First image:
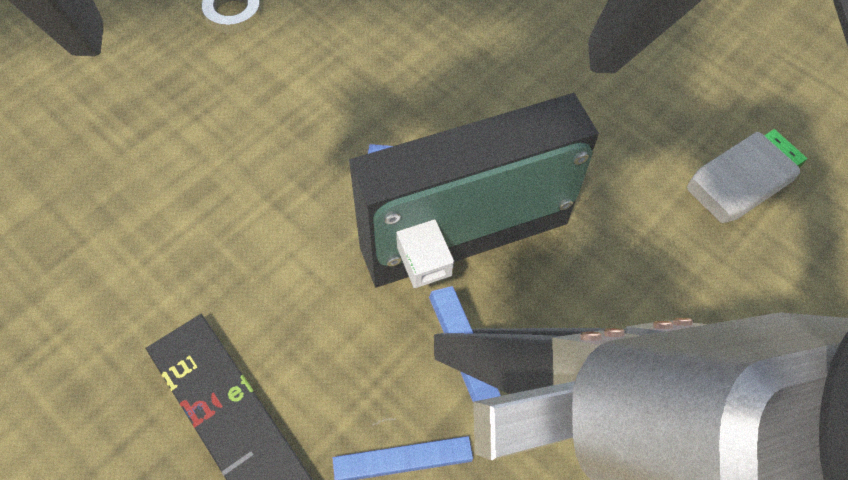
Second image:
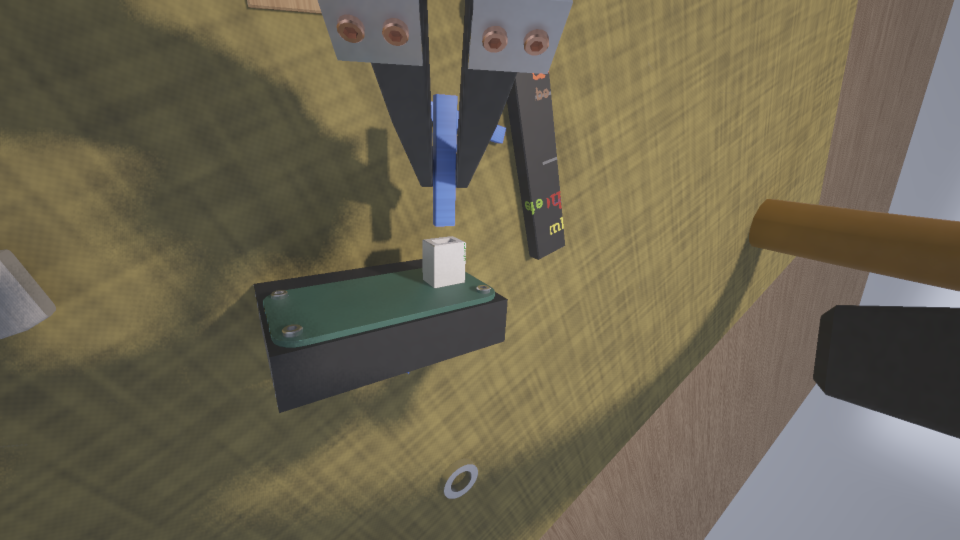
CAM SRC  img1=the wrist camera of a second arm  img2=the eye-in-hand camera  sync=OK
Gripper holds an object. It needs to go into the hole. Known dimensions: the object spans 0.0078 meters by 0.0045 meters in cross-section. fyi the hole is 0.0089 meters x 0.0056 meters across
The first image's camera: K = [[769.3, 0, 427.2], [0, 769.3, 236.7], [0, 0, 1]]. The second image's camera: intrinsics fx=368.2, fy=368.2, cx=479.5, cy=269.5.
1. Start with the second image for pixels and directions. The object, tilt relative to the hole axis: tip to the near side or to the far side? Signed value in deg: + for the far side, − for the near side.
0
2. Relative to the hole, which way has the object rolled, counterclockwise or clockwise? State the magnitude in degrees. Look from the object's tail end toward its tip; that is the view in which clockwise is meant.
clockwise, 12°
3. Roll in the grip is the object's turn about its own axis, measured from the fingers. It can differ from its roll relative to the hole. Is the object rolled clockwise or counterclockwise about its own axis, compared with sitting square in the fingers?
counterclockwise
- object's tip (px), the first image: (440, 292)
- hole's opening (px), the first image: (433, 275)
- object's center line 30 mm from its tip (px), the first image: (475, 373)
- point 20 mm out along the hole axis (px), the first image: (456, 327)
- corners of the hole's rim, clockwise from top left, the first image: (421, 275), (446, 267), (445, 275), (421, 283)
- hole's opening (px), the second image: (444, 240)
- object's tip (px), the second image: (443, 224)
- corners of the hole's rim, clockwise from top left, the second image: (430, 240), (450, 237), (457, 241), (437, 243)
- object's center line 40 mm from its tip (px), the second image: (445, 115)
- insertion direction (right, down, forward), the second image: [-0.04, 0.94, 0.34]
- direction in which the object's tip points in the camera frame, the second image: [-0.04, 0.94, 0.34]
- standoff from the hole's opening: 6.4 mm
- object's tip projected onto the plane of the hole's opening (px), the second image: (443, 240)
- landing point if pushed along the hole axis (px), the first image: (433, 275)
